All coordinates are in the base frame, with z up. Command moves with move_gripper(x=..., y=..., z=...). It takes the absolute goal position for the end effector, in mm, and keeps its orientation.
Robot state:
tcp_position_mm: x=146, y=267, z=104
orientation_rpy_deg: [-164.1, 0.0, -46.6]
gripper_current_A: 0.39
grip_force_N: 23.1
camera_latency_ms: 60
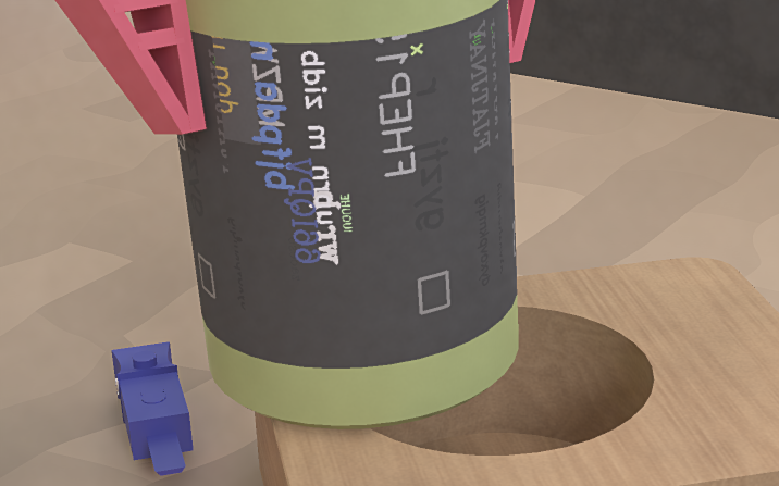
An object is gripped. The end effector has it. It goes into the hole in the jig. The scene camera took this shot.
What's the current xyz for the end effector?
x=146, y=267, z=104
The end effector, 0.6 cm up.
move_gripper(x=146, y=267, z=110)
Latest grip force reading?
23.1 N
